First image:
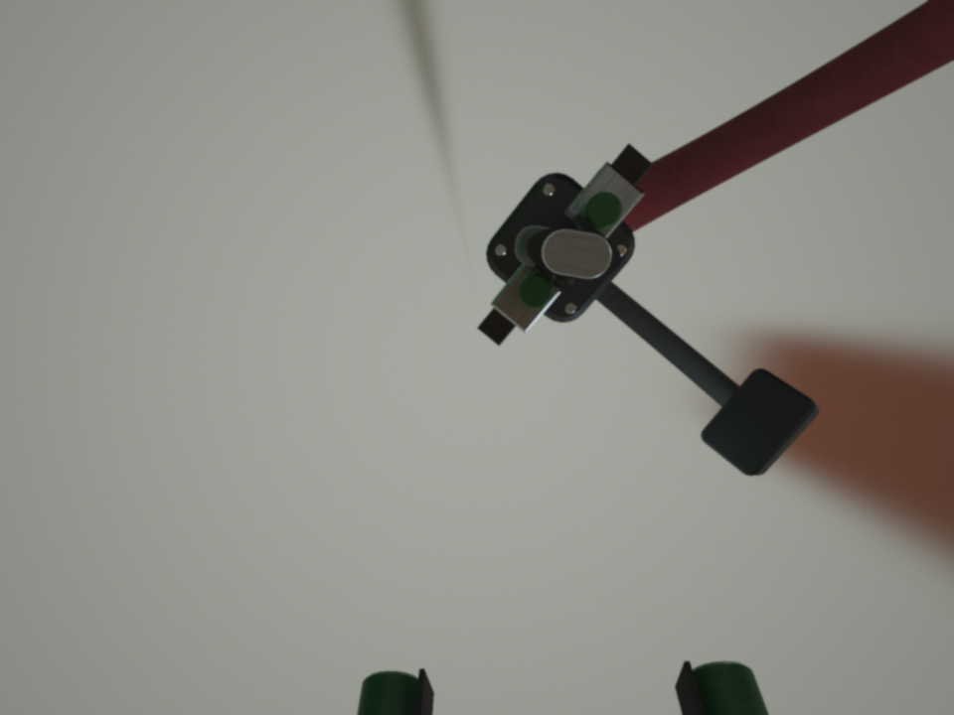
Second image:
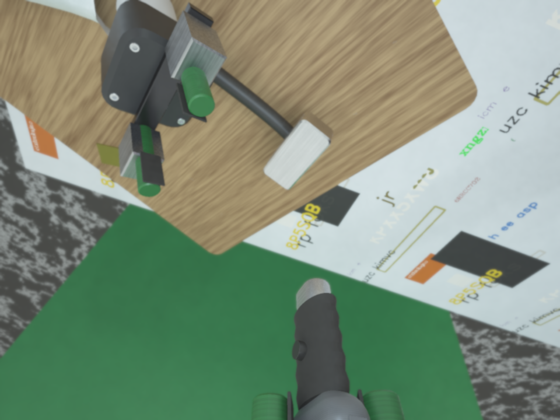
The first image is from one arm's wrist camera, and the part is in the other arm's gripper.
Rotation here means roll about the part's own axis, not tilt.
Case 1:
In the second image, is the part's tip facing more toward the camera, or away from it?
Away
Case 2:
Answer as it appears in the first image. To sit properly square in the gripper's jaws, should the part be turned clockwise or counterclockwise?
Clockwise
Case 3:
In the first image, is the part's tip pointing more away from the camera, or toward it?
Toward
